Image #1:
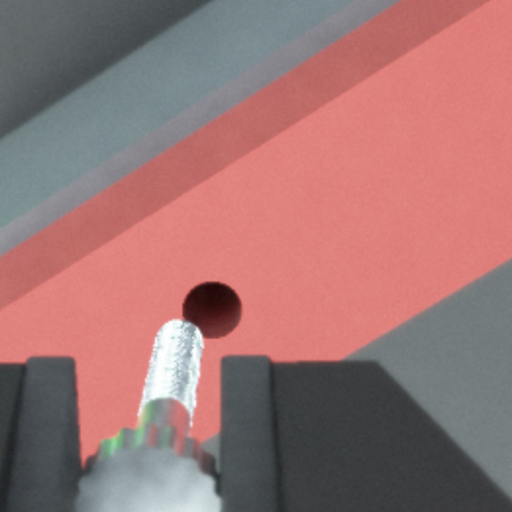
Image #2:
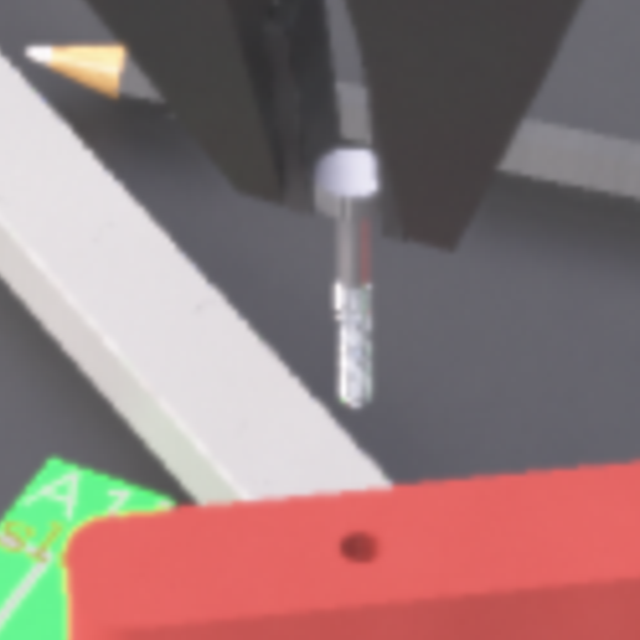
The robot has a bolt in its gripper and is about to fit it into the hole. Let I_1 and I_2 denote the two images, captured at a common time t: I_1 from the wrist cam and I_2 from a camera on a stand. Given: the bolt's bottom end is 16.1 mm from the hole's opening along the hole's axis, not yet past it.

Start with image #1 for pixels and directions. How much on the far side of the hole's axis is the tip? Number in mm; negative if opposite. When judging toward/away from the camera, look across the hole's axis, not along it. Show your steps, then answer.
Image #1: tip at (179, 341), hole at (212, 310)
Image #2: tip at (356, 396), hole at (361, 547)
Let g be the gap along the axis, d the offset away from image #1's camera, and s the offset to the right in image #1
s ≈ -2.2 mm
In image #1 it looks 1.8 mm out along the axis: 0.29 g + 0.96 d + 0.03 s = 1.8
In image #2 it looks 14.3 mm out along the axis: 0.74 g - 0.63 d - 0.22 s = 14.3
Solving: g = 16.2 mm, d = -2.9 mm
So: -2.9
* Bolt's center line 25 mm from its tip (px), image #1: (149, 504)
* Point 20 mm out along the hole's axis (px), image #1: (216, 406)
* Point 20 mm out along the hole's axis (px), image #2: (368, 389)
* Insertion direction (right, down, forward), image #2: [-0.07, 0.67, 0.74]
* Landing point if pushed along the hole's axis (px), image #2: (350, 522)
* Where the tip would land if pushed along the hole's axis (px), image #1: (181, 271)
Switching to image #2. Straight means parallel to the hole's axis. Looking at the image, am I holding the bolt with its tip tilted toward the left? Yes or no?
No
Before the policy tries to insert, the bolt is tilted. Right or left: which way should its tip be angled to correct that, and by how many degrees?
Left, 3 degrees
